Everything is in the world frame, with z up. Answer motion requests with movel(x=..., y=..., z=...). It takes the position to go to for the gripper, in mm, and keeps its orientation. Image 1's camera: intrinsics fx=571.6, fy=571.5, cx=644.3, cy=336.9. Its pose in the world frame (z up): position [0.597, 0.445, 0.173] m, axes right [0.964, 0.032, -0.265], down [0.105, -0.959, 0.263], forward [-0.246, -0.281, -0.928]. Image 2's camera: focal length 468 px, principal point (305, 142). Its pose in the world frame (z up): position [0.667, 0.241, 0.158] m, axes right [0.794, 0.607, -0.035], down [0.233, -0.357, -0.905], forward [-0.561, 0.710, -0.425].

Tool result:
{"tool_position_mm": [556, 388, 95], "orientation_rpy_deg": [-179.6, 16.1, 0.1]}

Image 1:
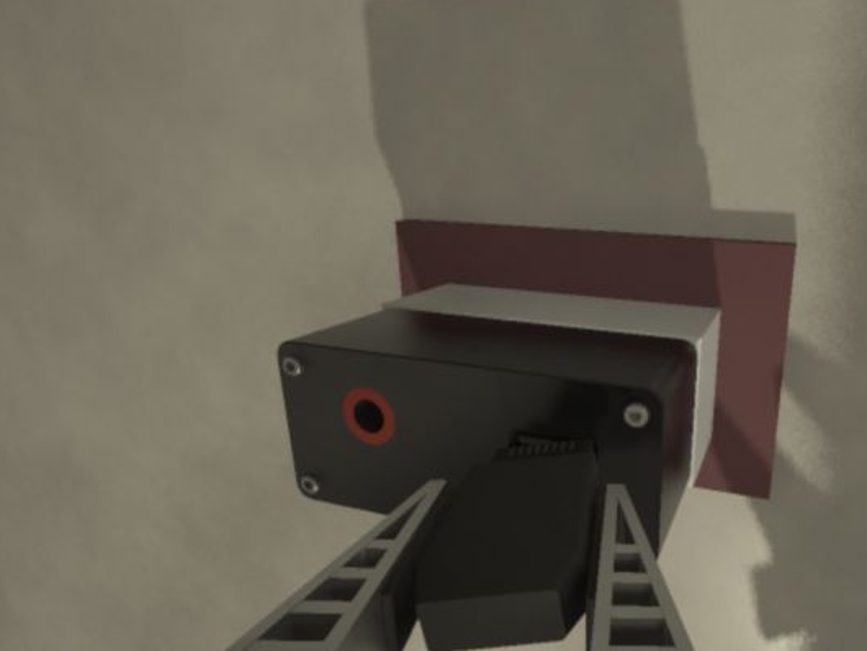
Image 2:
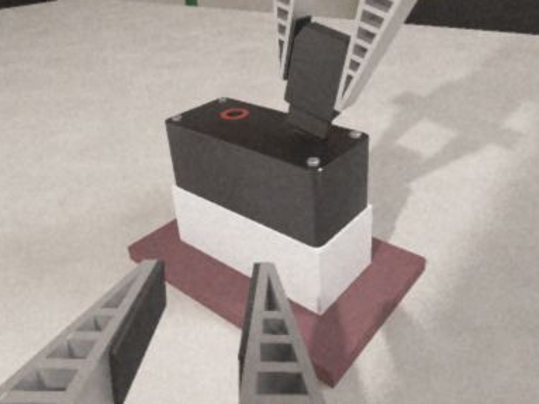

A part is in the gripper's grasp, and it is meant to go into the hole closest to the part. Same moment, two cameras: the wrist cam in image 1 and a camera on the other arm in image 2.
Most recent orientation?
[-179.6, 16.1, 0.1]
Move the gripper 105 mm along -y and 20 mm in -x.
movel(x=536, y=283, z=95)
